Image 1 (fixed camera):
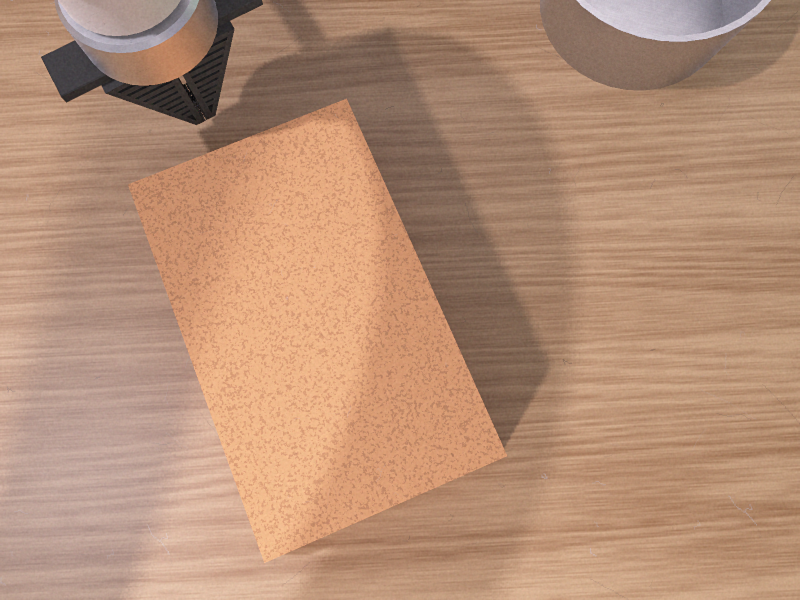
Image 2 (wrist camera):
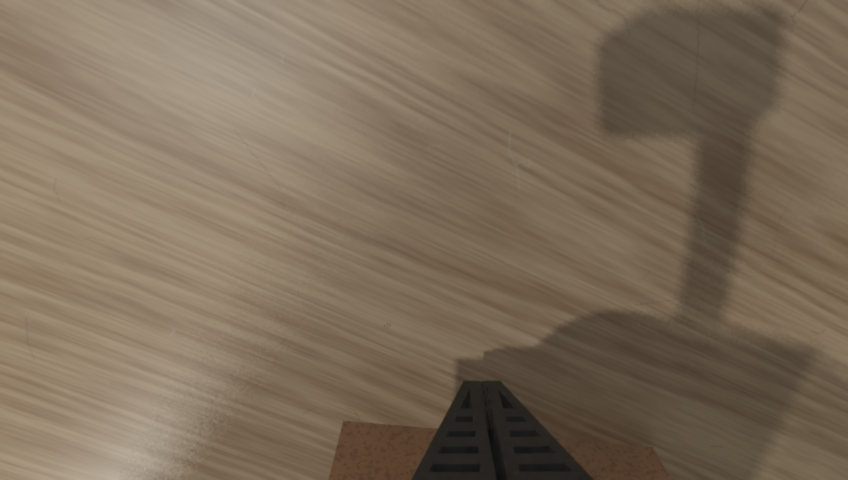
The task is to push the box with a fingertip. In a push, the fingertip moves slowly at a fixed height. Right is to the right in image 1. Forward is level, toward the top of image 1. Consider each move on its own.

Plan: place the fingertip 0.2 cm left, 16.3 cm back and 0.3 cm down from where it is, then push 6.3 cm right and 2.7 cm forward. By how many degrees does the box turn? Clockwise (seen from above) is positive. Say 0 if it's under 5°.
-11

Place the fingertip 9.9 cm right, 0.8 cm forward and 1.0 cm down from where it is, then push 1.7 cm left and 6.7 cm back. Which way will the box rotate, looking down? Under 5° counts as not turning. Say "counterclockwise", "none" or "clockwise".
counterclockwise

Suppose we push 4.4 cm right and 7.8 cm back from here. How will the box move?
It slides along with almost no turn.
